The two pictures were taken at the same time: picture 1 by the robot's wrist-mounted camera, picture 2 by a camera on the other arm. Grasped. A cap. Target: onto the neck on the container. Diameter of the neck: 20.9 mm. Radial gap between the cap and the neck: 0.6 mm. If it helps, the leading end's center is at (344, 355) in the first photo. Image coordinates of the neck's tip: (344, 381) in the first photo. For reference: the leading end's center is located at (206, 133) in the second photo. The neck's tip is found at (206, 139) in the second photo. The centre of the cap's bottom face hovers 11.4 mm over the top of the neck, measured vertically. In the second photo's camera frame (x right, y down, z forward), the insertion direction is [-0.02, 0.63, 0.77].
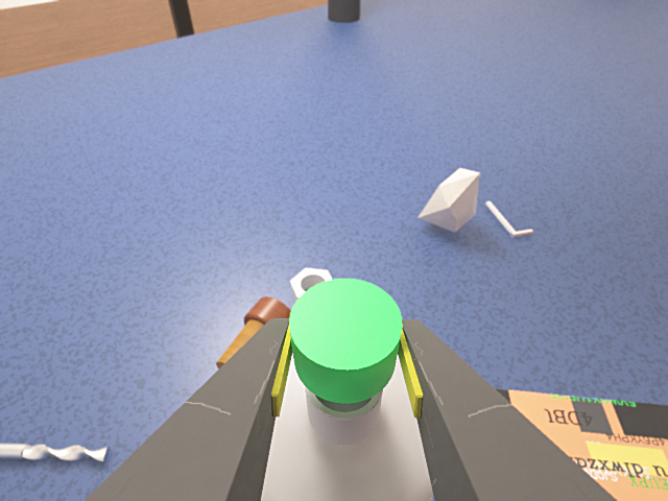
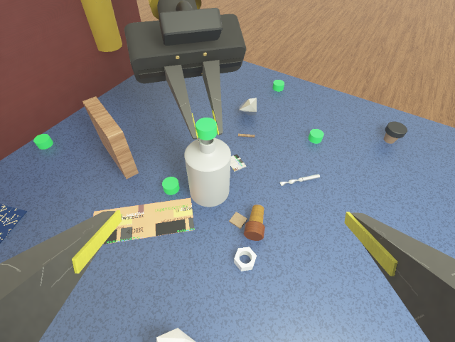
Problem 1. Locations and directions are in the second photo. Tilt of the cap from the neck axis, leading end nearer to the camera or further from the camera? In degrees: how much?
0.0 degrees

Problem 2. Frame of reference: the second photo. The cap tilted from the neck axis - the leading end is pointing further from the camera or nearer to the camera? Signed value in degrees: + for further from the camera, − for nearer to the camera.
0.0
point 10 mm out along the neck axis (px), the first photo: (344, 360)
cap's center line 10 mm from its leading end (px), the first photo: (345, 331)
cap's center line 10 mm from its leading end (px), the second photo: (206, 127)
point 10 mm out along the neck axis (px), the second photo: (206, 134)
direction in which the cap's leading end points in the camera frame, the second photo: [-0.02, 0.63, 0.77]
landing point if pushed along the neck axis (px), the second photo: (207, 140)
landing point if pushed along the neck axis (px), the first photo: (344, 379)

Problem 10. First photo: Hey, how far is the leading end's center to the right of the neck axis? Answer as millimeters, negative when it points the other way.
0.0
